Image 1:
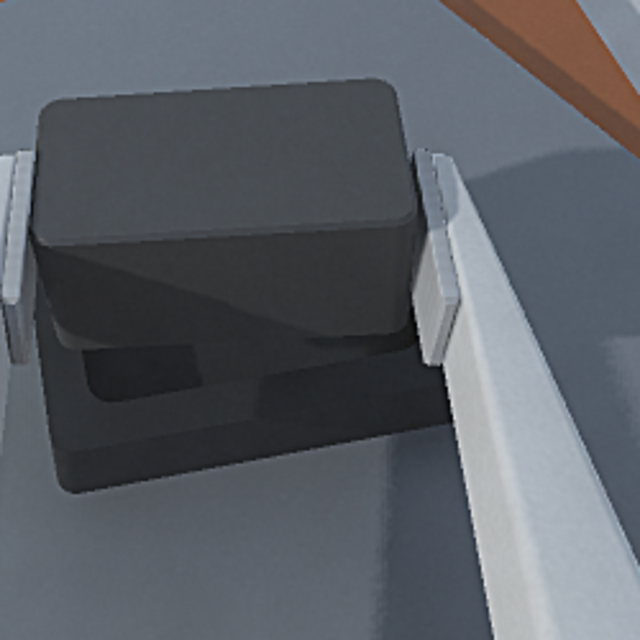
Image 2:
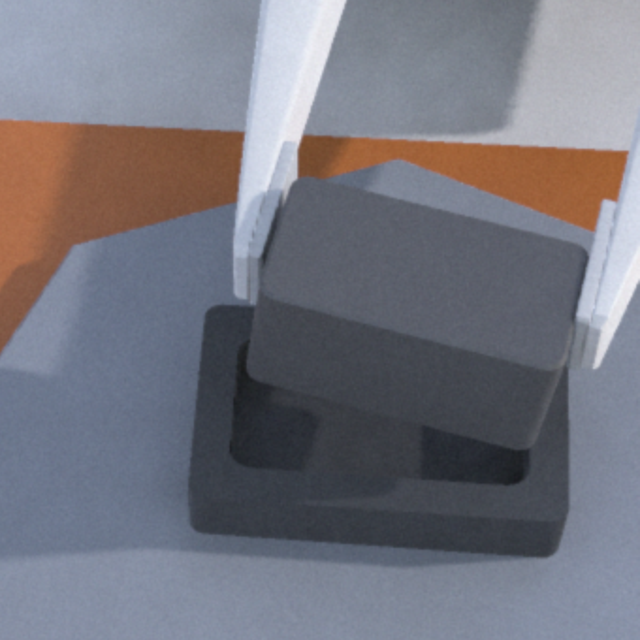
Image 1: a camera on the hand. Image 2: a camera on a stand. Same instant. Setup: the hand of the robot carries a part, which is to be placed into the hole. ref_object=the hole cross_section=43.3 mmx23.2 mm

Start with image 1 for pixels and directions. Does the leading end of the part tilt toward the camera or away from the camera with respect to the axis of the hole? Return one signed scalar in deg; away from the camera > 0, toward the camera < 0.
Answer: 1

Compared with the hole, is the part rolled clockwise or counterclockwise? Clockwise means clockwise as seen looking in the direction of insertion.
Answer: clockwise

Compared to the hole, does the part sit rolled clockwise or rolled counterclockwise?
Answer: clockwise

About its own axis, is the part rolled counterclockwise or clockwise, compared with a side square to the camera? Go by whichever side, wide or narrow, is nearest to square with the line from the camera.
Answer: clockwise

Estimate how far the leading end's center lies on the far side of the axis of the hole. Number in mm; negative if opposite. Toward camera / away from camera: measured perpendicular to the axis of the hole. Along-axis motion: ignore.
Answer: -3

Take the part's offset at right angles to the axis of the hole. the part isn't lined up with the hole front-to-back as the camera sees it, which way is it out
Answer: forward, toward the camera

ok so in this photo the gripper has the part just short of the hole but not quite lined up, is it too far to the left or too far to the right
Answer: too far to the left

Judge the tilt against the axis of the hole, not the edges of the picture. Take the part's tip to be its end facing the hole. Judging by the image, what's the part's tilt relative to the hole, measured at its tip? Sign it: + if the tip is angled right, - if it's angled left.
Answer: 4°
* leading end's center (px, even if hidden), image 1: (228, 268)
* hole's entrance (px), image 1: (240, 300)
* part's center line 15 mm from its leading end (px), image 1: (221, 192)
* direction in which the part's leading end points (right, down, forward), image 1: [0.09, 0.70, 0.71]
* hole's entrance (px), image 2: (380, 409)
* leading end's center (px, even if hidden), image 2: (402, 355)
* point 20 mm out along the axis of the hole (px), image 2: (390, 332)
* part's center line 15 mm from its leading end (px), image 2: (418, 296)
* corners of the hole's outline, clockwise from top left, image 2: (239, 335), (530, 353), (530, 487), (227, 466)
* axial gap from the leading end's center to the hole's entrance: 11 mm
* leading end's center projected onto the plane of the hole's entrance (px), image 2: (397, 396)
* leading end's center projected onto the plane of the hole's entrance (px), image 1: (227, 318)

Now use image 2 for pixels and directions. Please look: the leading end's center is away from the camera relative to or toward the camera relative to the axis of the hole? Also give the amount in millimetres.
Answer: away, 2 mm

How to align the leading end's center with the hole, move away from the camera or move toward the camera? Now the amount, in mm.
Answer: toward, 2 mm
